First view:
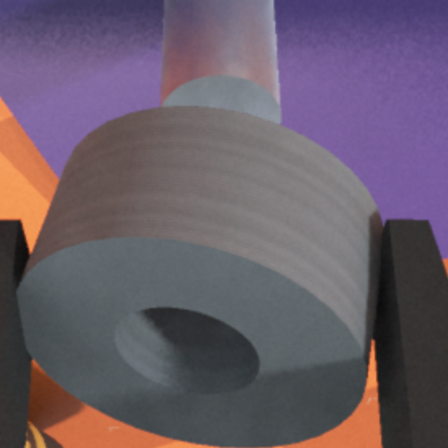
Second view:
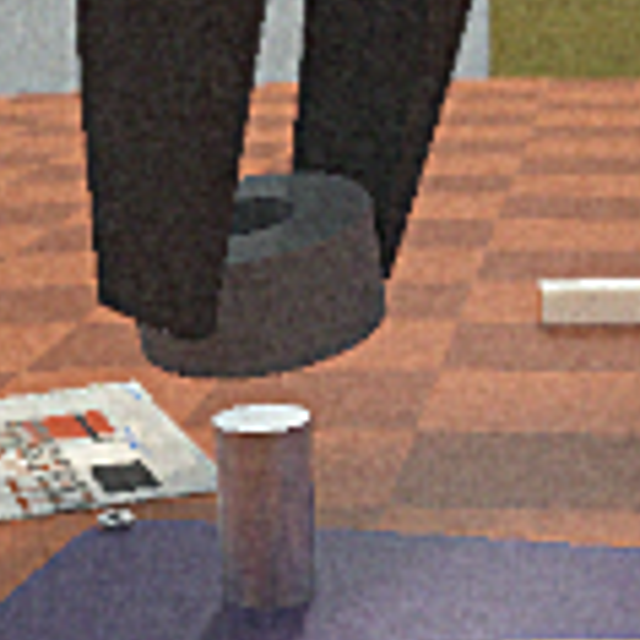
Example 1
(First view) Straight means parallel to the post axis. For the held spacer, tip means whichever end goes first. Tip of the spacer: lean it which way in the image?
Left
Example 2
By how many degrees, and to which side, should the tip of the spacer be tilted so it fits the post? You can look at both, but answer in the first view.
12° to the left
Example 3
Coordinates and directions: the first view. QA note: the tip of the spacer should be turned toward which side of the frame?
Left
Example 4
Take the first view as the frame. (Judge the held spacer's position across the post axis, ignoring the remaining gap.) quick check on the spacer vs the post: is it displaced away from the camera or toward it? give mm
away from the camera, 1.5 mm
